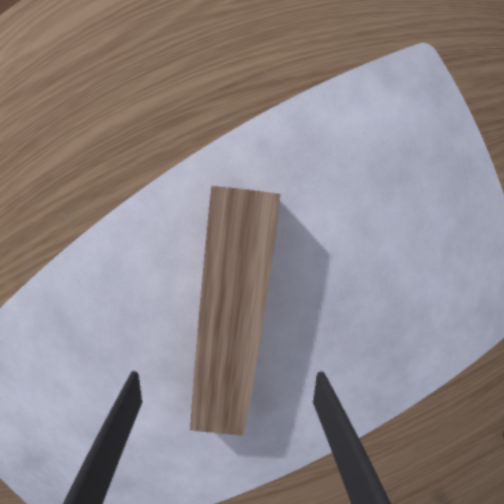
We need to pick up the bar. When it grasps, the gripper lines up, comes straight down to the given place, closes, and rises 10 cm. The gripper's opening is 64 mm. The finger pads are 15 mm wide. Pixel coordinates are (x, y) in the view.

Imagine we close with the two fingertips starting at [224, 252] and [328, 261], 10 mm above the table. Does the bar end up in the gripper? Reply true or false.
false
